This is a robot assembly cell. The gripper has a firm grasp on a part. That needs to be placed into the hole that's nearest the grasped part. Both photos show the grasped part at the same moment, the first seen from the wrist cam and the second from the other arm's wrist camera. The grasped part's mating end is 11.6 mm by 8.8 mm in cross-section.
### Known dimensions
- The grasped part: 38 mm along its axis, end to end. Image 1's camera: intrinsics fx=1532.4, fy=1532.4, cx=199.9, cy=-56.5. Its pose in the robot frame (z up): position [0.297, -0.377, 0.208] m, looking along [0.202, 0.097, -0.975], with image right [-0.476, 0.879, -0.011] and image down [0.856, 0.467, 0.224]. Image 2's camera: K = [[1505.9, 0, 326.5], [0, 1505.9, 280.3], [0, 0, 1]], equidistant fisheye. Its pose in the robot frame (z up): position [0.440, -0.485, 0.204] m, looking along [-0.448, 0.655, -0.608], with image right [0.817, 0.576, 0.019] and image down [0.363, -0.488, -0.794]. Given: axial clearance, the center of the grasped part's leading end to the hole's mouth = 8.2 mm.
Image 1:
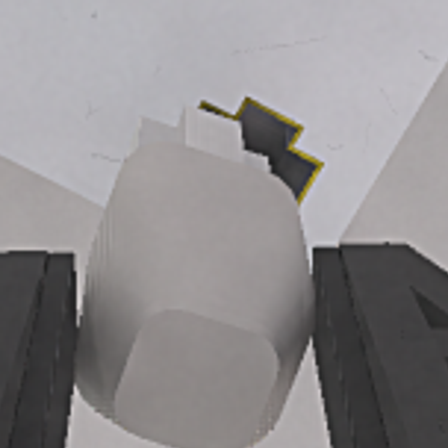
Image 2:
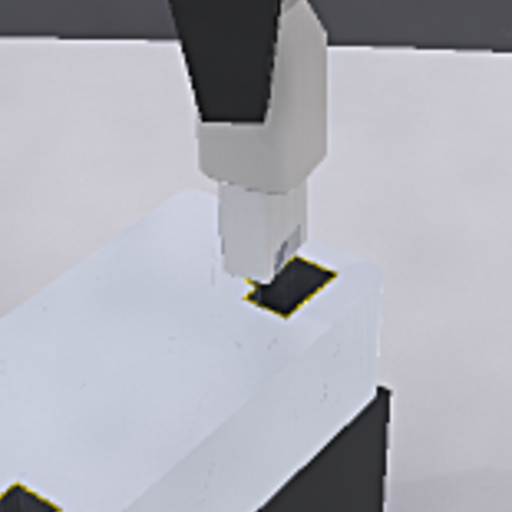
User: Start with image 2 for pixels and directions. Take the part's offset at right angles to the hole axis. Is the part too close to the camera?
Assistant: Yes.

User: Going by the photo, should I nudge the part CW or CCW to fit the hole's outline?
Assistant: Nudge it 9° CW.

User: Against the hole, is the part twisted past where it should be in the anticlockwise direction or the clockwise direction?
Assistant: anticlockwise

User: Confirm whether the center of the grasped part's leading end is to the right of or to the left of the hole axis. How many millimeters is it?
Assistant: left, 3.5 mm
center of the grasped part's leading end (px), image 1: [191, 169]
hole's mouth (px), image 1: [243, 166]
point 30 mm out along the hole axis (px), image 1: [250, 316]
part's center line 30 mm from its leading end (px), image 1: [194, 325]
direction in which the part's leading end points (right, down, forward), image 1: [-0.01, -0.21, 0.98]
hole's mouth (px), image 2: [291, 286]
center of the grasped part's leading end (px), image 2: [266, 257]
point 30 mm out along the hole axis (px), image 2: [292, 102]
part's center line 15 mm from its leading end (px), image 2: [263, 162]
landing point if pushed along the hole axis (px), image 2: [266, 304]
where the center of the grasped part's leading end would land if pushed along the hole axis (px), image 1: [193, 137]
